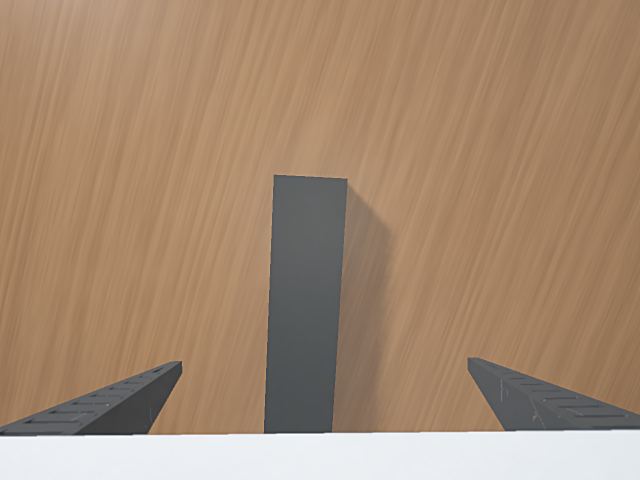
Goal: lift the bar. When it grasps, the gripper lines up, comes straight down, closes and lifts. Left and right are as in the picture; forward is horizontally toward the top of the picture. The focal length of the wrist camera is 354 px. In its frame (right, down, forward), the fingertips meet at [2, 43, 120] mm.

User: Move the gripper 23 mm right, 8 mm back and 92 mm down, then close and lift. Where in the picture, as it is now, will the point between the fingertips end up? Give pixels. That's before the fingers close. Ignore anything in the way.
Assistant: [361, 307]

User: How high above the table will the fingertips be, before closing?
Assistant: 4 mm

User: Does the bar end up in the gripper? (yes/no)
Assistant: no
